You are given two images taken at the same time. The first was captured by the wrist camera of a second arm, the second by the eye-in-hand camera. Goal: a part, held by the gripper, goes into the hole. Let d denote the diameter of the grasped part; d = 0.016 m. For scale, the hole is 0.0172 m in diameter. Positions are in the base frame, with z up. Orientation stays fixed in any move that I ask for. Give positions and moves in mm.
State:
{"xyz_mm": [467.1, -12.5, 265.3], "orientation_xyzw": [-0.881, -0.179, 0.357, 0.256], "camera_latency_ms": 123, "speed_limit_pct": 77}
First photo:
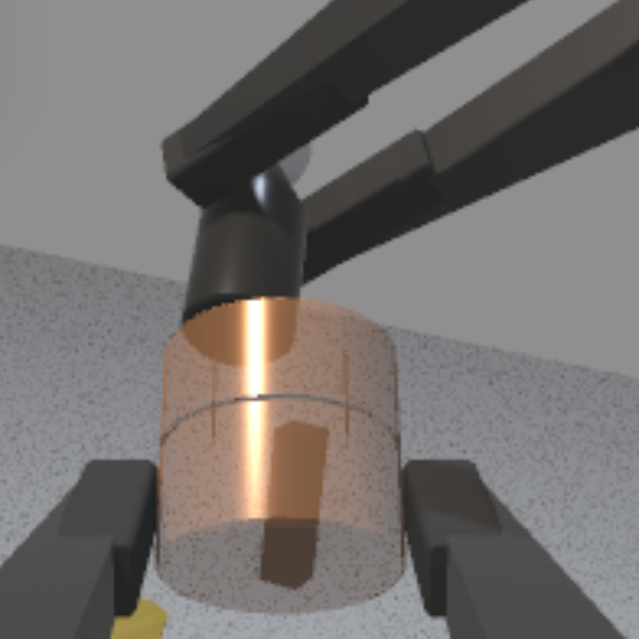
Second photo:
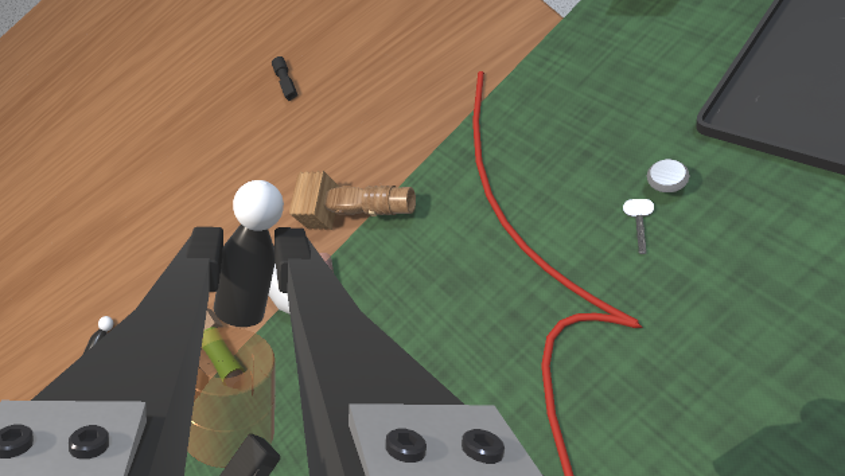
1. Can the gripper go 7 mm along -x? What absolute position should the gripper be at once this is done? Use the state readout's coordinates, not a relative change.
[460.1, -12.5, 265.3]
